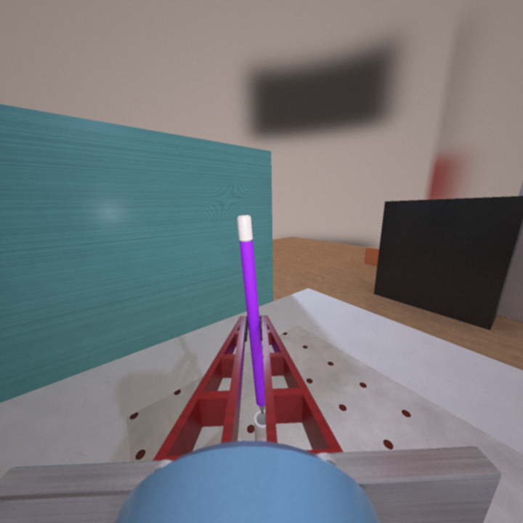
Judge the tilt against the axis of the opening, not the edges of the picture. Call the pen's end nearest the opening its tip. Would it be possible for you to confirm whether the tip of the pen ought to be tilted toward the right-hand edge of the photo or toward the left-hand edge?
It ought to be tilted toward the left-hand edge.

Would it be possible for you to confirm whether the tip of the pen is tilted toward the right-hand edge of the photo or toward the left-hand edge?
It is tilted toward the right-hand edge.
